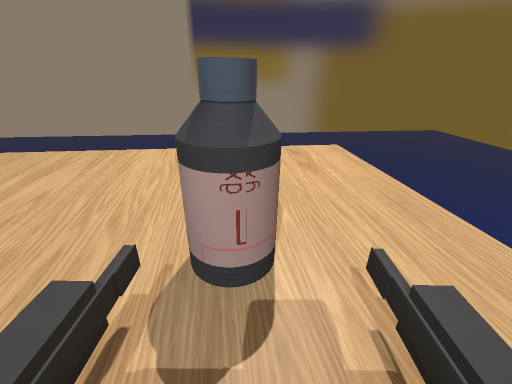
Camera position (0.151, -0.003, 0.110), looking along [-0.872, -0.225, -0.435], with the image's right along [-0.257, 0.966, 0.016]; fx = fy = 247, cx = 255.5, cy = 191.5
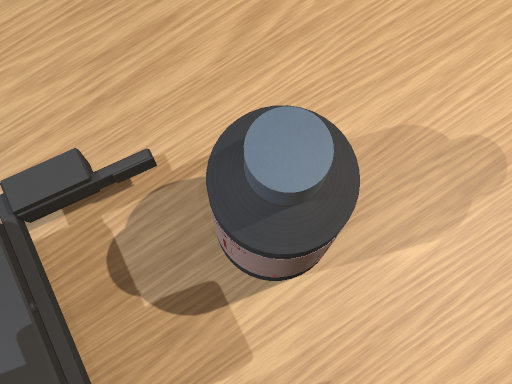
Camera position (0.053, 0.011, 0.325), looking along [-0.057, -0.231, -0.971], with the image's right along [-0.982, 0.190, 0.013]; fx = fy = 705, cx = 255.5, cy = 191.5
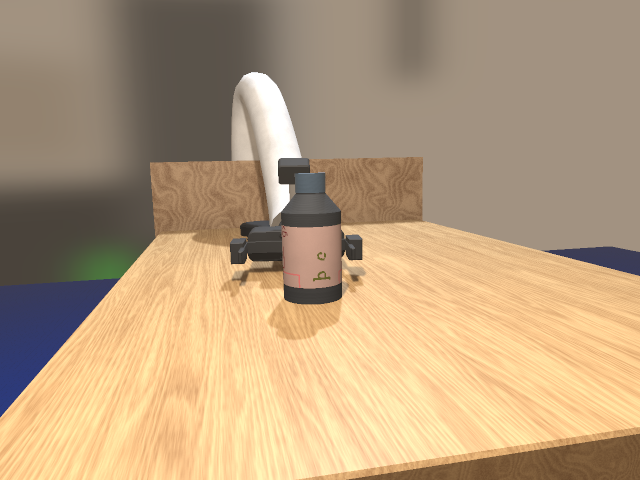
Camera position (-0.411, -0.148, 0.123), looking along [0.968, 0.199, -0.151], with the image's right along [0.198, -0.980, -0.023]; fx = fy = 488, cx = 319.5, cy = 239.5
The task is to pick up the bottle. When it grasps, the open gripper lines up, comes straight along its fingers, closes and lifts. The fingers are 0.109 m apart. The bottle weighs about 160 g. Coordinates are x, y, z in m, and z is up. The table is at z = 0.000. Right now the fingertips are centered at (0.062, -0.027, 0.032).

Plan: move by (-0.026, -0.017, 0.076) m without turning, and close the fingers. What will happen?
A finger catches its edge, and pushes it aside.

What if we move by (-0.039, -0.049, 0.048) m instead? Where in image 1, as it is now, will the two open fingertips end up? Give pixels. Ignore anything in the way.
(93, 128) and (284, 131)

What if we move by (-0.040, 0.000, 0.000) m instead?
(181, 213) and (359, 215)
